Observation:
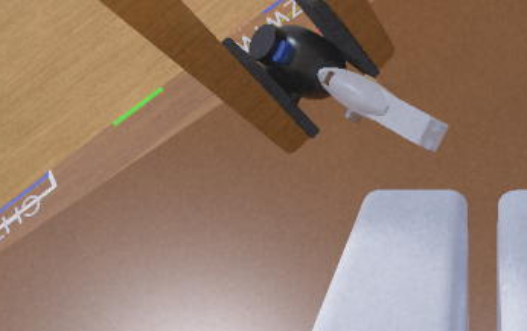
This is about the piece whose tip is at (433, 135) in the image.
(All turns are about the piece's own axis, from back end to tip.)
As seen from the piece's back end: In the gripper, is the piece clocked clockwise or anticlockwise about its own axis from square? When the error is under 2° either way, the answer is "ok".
clockwise

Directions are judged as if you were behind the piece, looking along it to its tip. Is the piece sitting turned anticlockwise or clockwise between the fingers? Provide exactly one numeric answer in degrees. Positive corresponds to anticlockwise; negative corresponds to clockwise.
-18
